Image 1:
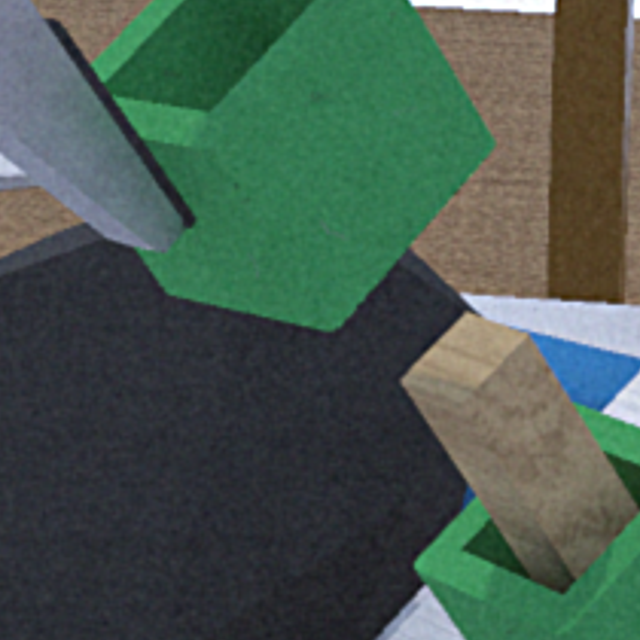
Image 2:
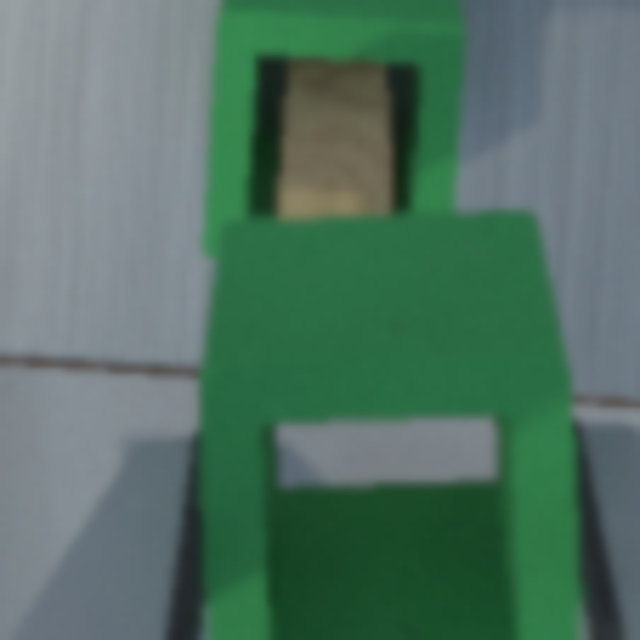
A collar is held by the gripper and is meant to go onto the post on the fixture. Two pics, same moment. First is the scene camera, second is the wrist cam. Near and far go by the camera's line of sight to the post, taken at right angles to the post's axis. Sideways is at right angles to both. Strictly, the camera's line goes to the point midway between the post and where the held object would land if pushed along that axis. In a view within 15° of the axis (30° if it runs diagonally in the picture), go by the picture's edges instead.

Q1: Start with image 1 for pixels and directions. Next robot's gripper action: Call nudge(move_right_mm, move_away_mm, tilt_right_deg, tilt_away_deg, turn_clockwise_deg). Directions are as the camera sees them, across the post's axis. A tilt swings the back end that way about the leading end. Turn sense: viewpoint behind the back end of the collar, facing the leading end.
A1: nudge(2.8, 1.9, 0, 0, 6)
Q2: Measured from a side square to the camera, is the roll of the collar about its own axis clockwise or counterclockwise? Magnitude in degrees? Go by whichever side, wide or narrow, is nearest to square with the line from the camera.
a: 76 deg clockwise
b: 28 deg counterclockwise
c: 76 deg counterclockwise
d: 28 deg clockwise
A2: b
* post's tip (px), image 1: (464, 357)
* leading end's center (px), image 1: (331, 220)
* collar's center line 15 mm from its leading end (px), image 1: (232, 70)
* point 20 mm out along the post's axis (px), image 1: (344, 172)
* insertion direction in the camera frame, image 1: [0.43, 0.67, 0.61]
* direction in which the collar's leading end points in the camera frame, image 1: [0.43, 0.67, 0.61]
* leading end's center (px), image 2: (384, 373)
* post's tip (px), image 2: (332, 248)
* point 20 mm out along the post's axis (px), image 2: (331, 395)
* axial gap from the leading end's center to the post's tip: 18.3 mm
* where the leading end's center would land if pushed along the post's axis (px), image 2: (379, 241)
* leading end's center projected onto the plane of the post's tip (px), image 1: (441, 388)
